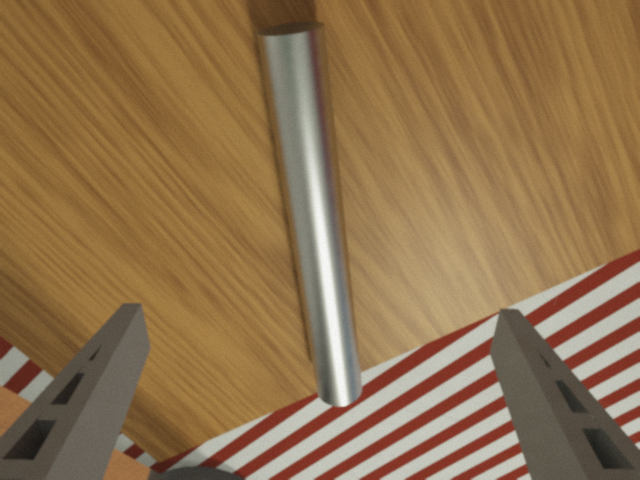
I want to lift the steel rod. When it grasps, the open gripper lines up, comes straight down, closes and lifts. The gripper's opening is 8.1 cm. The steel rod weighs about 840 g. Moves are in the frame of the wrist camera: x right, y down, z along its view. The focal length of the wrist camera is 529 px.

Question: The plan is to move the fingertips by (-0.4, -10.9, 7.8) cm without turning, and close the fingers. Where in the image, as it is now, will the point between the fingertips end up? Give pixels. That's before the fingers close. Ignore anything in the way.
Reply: (310, 6)

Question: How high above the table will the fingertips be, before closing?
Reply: 1.4 cm

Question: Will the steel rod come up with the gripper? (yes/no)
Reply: no

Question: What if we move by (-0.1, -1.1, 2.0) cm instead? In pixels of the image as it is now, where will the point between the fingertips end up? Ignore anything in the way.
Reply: (317, 274)

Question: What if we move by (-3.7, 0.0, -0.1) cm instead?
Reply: (160, 329)
